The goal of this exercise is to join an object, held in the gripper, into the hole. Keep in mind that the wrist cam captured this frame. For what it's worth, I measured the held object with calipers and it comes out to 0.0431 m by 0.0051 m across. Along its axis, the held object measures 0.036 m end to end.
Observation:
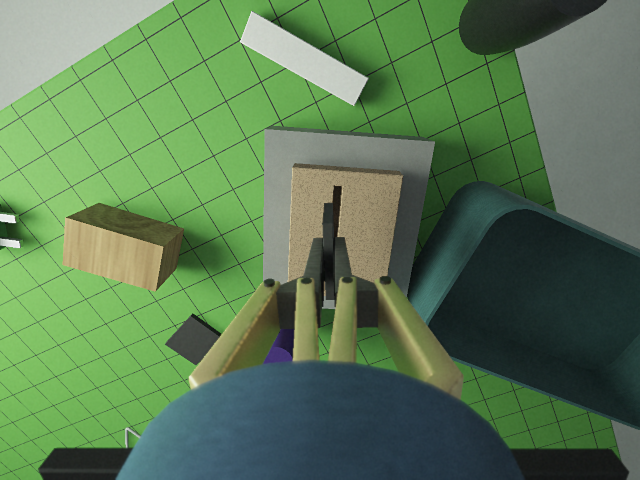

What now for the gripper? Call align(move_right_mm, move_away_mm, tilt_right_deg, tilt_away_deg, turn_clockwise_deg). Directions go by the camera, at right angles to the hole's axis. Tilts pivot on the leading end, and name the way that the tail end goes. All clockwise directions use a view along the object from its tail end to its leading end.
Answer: align(3.8, -3.6, 0, -1, 7)

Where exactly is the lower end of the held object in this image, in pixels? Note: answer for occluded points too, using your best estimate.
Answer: [329, 237]

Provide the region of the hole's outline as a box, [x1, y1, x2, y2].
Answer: [328, 185, 342, 248]

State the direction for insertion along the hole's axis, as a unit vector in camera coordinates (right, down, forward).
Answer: [0.03, -0.37, 0.93]

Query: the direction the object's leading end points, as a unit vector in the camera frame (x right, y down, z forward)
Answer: [0.04, -0.38, 0.92]

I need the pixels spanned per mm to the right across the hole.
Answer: 1.5

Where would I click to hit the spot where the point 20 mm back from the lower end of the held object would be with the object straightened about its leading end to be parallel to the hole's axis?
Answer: [329, 250]

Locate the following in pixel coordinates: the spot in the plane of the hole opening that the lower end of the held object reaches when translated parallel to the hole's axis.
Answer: [329, 223]
